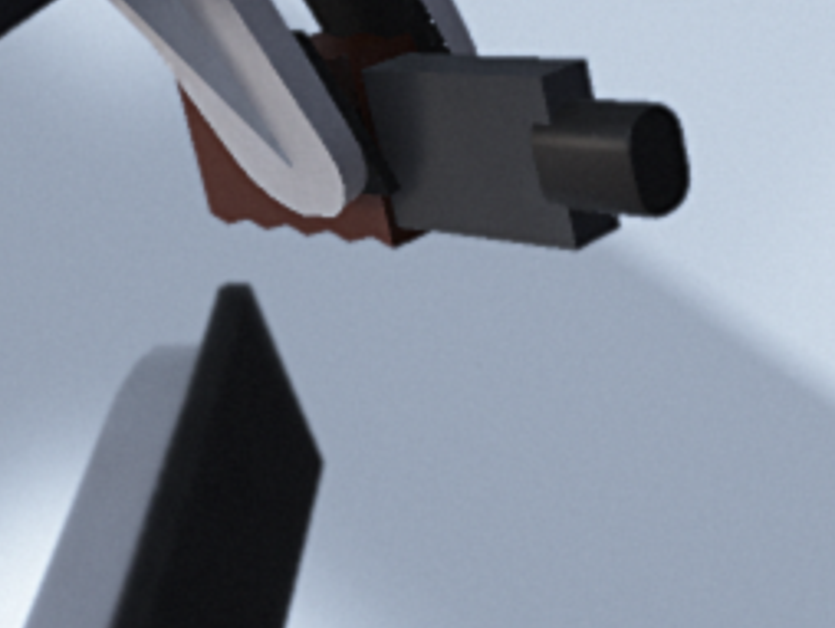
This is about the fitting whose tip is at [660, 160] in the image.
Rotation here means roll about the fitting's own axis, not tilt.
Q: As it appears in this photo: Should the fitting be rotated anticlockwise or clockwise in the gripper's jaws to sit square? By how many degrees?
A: 18° anticlockwise
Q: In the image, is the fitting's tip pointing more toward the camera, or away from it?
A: toward
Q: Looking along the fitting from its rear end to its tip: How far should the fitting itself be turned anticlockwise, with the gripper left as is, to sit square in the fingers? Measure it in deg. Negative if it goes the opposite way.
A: -18
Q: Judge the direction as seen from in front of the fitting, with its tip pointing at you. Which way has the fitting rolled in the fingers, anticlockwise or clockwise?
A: clockwise
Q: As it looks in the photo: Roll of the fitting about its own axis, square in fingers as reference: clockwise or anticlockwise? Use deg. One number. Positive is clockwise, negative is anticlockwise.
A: 18
